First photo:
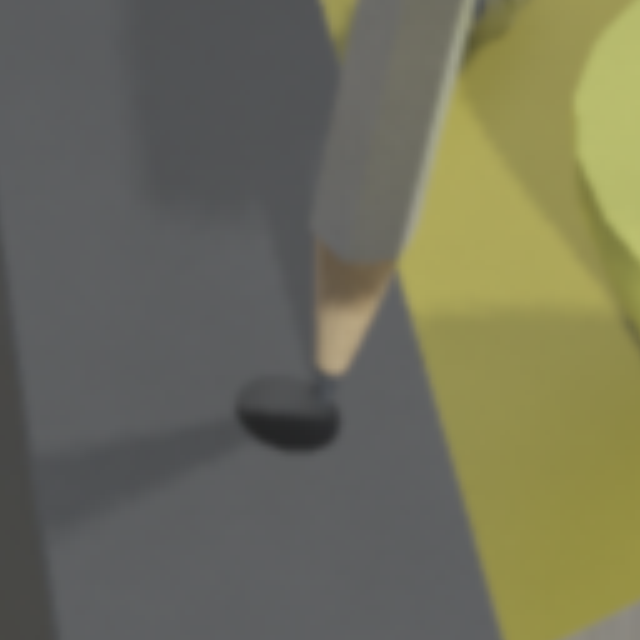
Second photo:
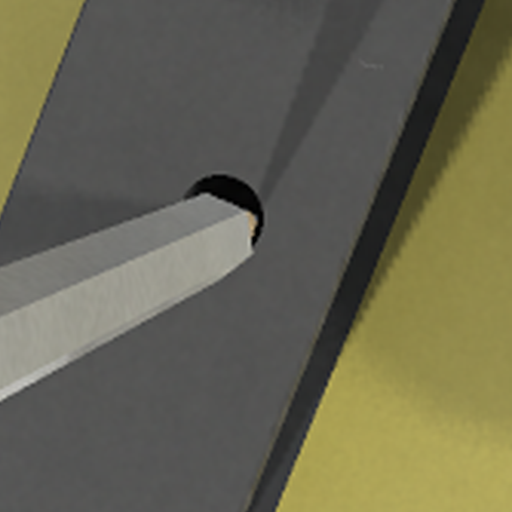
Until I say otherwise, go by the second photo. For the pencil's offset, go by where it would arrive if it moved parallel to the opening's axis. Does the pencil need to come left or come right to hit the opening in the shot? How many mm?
Left, 2.8 mm
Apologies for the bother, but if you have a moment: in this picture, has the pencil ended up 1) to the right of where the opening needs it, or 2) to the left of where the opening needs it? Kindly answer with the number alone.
1
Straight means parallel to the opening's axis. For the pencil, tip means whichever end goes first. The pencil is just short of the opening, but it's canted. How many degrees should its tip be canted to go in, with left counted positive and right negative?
+5°
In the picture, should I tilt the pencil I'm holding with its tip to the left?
Yes
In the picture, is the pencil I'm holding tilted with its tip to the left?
No
